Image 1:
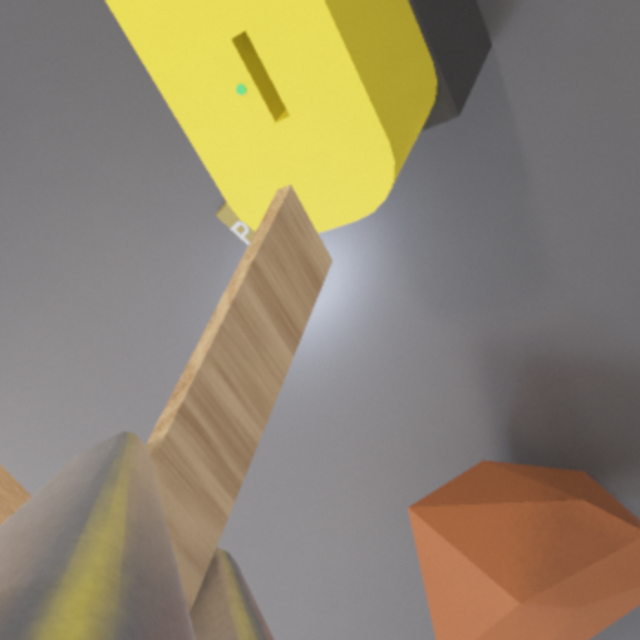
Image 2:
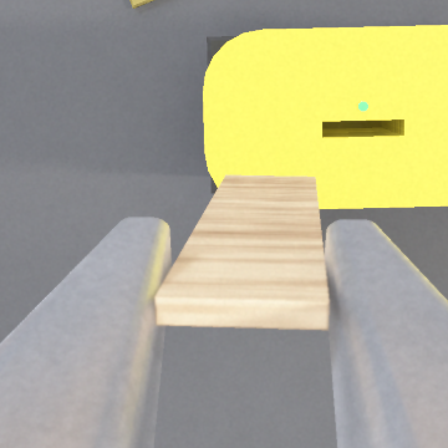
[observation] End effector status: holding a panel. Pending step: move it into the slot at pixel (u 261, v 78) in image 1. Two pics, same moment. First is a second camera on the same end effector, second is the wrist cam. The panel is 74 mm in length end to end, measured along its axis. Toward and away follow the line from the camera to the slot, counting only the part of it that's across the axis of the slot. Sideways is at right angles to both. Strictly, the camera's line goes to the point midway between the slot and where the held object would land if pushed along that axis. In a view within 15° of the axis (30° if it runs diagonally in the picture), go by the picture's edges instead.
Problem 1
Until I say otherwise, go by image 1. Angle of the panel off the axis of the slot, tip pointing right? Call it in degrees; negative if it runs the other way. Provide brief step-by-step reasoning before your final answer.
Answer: Tip at [306, 225]
50 mm back along its center line: [201, 455]
If it were straight, that would be at [177, 441]
The difference has a component of 27.2 px right
At about 7.63 px/mm, that's 27.2 / 7.63 = 3.6 mm
Its rear end leans asin(3.6 / 50) = 4° that way, so its tip points left
Final answer: -4
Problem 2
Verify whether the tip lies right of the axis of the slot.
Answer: Yes
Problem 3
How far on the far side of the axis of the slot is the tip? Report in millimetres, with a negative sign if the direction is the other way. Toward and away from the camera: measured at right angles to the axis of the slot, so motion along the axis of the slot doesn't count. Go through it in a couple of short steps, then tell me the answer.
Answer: Tip at [306, 225], slot at [261, 78]
Gap along the axis ≈ 22.1 mm
Pushed straight in, it lands at [346, 157]
Its miss has a component of 11.0 px away from the camera
Scale that way ≈ 5.17 px/mm
Offset = 11.0 / 5.17 = 2.1 mm
Final answer: 2.1
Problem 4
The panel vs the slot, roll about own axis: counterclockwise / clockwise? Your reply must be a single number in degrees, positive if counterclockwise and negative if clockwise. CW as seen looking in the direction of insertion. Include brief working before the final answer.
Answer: Across its tip, its midline runs from [284, 186] to [326, 261]
Matched to the slot, that would run from [283, 186] to [328, 261]
So it's rolled about 2° clockwise
Final answer: -2
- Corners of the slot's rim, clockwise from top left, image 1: [230, 39], [245, 30], [290, 116], [275, 123]
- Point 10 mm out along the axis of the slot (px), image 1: [239, 105]
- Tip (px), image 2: [270, 182]
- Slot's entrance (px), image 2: [363, 128]
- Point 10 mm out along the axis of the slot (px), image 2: [370, 131]
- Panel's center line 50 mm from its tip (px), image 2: [255, 250]
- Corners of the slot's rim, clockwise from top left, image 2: [322, 121], [404, 119], [404, 135], [322, 137]
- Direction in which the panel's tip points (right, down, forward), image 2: [0.06, -0.13, 0.99]
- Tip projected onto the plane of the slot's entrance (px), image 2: [267, 169]
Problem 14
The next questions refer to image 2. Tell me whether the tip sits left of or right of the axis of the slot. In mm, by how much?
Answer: Left, 19.1 mm
